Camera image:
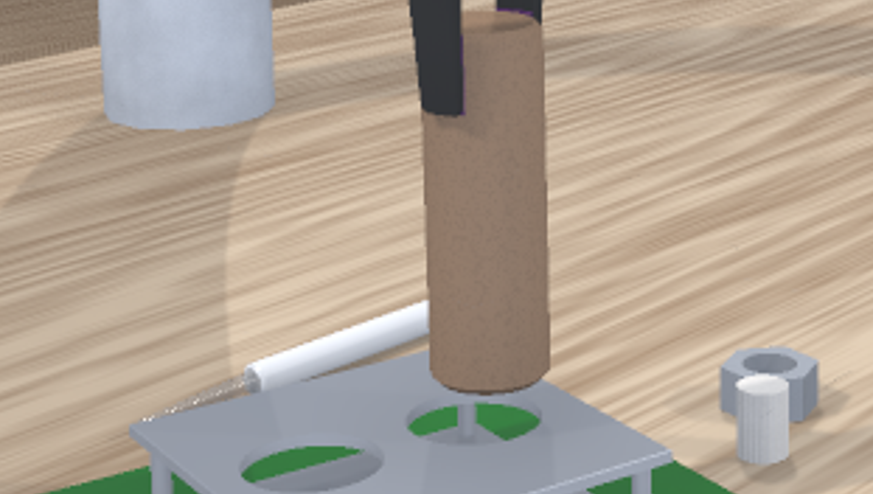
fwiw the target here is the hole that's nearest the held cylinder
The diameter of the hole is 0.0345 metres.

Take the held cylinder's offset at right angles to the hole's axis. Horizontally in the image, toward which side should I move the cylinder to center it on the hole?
The left.

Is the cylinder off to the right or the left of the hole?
It's off to the right.

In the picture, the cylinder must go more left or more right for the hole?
More left

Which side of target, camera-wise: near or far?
Near.
